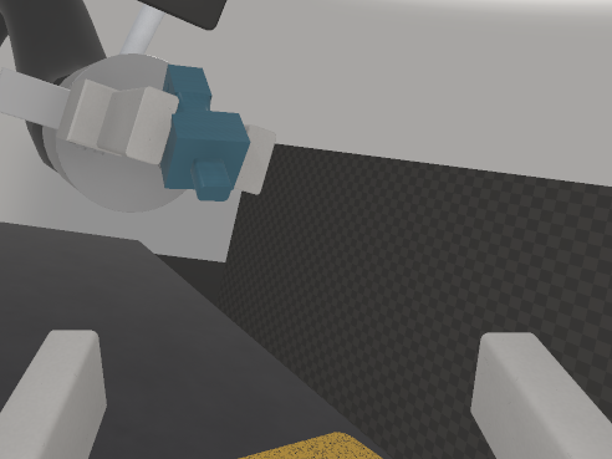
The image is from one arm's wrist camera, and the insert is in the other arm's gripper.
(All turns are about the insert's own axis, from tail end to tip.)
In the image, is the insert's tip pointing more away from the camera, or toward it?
toward
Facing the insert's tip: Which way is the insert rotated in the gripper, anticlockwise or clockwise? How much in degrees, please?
anticlockwise, 16°
